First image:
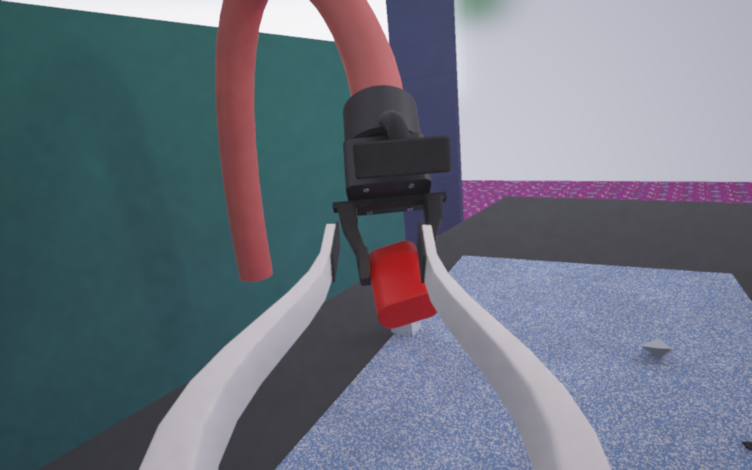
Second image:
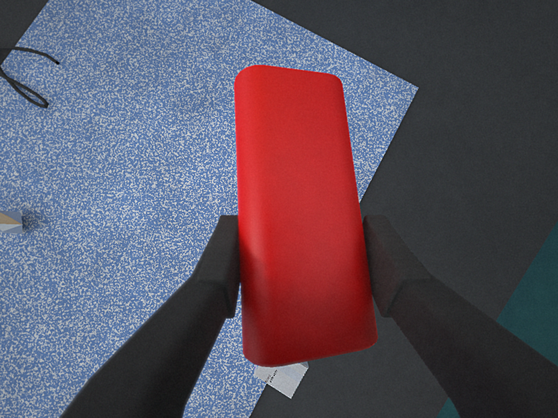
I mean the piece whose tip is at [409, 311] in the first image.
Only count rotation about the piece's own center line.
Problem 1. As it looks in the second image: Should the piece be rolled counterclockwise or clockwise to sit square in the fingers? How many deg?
Counterclockwise, 12°

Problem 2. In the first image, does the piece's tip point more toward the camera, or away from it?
Toward

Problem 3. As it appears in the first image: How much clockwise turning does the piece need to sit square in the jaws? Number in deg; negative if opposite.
12

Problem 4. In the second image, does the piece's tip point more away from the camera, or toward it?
Away

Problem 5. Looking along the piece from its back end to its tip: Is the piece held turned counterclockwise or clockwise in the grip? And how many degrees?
Clockwise, 12°

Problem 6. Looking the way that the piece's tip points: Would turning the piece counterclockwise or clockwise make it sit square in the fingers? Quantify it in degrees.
Counterclockwise, 12°
